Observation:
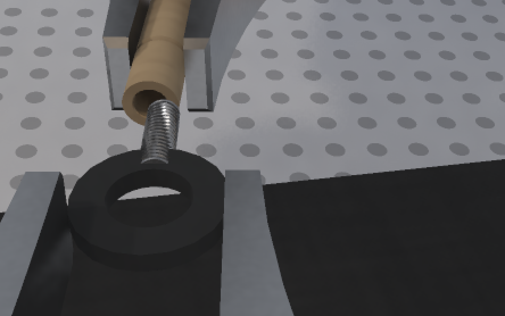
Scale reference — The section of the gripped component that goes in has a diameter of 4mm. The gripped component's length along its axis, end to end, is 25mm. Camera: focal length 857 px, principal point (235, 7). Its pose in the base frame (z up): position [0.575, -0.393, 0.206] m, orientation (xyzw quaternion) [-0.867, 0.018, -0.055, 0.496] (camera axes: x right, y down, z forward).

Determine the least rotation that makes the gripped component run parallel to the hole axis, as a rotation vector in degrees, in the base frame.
[4, 0, -3]
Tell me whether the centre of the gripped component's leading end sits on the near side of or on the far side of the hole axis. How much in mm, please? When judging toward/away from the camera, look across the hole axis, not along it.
Near side, 0.6 mm
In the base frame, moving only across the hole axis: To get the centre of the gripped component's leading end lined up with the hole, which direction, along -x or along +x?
-x
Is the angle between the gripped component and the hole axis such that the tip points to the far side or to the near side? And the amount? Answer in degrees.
Far side, 4°
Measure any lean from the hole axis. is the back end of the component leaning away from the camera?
no
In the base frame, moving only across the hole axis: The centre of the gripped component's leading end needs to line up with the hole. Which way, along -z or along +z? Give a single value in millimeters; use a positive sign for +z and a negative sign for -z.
-0.4
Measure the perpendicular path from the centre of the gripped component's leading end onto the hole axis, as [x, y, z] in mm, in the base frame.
[-1.8, 0.3, -0.4]
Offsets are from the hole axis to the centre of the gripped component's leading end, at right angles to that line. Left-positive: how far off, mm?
-1.8 mm
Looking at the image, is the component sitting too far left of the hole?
No
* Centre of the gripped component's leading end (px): (163, 112)
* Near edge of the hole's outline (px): (153, 90)
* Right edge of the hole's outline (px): (167, 108)
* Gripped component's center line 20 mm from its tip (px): (146, 228)
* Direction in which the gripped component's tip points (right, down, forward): [0.01, -0.46, 0.89]
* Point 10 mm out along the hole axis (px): (137, 159)
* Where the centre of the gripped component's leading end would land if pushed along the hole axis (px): (165, 103)
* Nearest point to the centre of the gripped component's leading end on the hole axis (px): (148, 113)
